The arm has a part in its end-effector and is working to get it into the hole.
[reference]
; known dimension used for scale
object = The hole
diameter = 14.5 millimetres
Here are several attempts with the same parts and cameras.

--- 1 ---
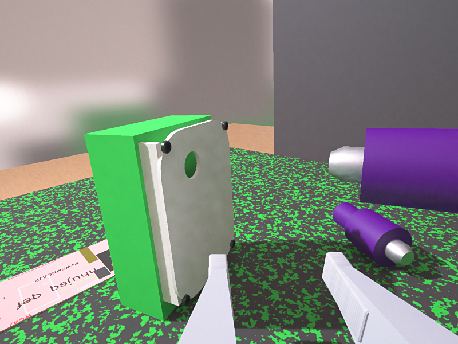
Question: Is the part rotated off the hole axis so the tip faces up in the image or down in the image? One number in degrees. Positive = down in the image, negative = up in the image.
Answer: 0
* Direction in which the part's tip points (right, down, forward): [-0.90, -0.08, 0.44]

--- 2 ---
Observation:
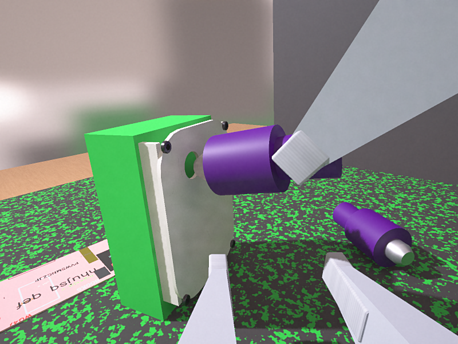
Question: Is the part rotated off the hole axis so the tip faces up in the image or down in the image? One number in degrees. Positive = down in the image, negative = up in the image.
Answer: 9
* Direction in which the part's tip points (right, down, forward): [-0.87, 0.08, 0.49]

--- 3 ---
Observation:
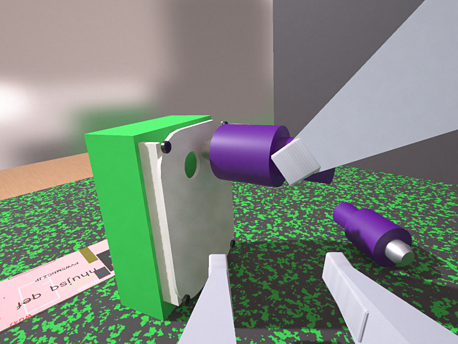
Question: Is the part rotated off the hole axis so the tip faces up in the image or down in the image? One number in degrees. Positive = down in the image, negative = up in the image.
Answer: -1
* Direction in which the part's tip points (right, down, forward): [-0.85, -0.11, 0.51]

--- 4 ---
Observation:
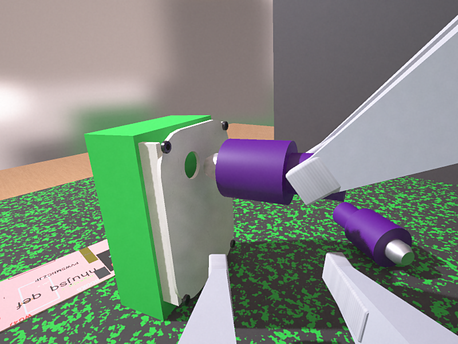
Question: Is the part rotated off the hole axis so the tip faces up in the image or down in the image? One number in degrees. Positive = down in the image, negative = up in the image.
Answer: 0
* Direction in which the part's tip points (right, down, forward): [-0.90, -0.08, 0.44]
